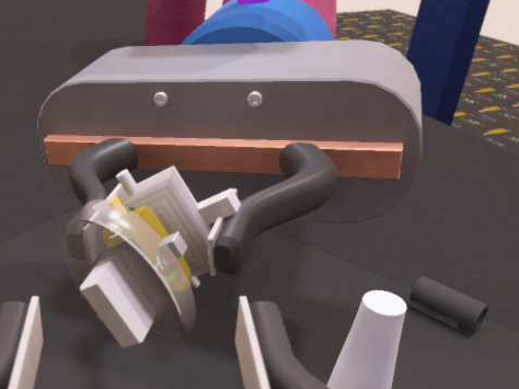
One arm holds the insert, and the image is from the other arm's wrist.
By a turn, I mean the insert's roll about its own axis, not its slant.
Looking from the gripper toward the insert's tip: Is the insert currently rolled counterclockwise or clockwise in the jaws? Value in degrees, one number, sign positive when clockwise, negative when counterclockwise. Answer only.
28
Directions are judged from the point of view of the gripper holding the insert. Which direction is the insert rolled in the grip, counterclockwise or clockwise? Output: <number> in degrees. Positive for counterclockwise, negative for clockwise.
-28
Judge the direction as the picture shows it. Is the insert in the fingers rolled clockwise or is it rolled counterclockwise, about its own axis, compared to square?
Counterclockwise
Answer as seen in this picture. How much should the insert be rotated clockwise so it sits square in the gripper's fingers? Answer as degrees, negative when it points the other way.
28
